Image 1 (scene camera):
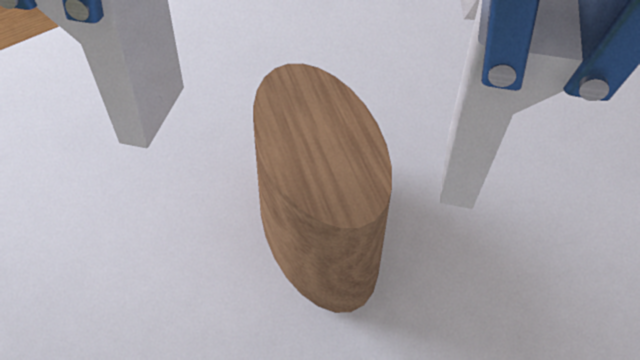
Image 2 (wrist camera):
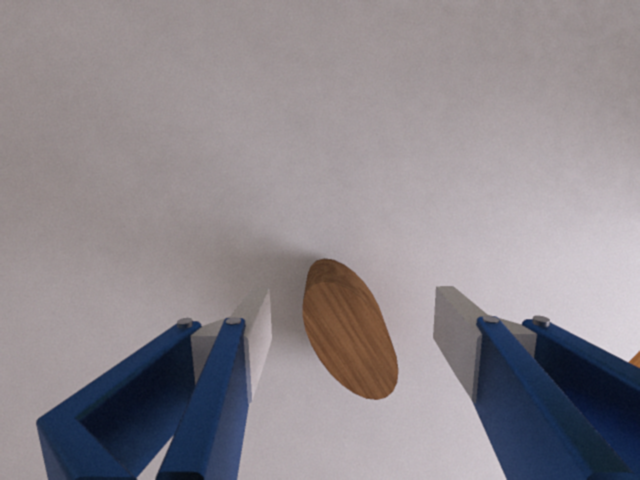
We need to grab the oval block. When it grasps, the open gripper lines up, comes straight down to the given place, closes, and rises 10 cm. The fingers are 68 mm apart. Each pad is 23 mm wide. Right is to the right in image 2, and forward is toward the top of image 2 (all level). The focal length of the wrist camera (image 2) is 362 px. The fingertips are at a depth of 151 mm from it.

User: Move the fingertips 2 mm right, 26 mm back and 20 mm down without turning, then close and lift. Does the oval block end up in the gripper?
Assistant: No.
